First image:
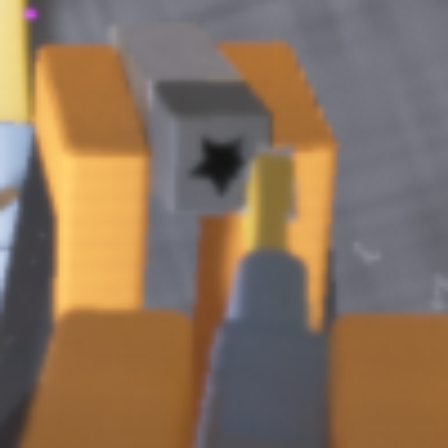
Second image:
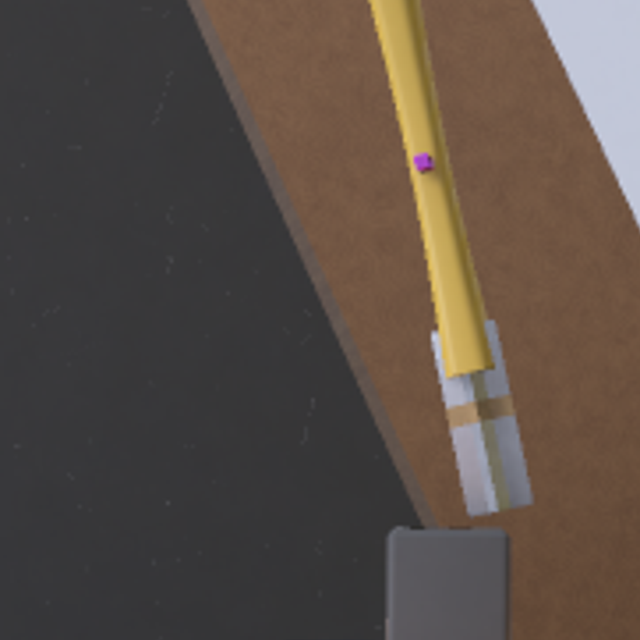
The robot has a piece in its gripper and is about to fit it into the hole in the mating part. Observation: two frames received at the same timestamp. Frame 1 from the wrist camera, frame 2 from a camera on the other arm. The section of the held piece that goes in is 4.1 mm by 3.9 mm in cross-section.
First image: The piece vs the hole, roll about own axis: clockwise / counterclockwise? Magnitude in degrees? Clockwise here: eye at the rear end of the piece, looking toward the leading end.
8 degrees clockwise
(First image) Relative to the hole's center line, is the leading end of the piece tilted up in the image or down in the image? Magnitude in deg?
1 degree down
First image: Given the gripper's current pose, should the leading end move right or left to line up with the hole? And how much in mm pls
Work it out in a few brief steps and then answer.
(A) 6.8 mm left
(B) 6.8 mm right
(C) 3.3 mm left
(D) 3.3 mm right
Leading end at (270, 164), hole at (222, 163)
Gap along the axis ≈ 1.2 mm
Pushed straight in, it lands at (267, 160)
Its miss has a component of 45.3 px right
Scale that way ≈ 13.91 px/mm
Offset = 45.3 / 13.91 = 3.3 mm
Answer: C
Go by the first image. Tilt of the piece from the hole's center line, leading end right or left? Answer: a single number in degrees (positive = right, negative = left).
12
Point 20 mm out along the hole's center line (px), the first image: (280, 245)
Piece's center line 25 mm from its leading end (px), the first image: (266, 265)
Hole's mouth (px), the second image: (449, 529)
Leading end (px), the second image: (502, 510)
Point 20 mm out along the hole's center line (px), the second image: (452, 205)
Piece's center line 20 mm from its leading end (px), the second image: (436, 195)
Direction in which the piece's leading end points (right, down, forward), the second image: [0.20, 0.95, -0.23]
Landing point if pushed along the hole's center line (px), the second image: (502, 529)
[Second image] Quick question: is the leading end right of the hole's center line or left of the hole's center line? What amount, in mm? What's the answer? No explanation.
3.3 mm right
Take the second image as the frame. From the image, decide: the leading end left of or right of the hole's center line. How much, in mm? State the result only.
3.3 mm right
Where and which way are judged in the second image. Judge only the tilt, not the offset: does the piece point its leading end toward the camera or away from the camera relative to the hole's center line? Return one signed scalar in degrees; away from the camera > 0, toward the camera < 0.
-1
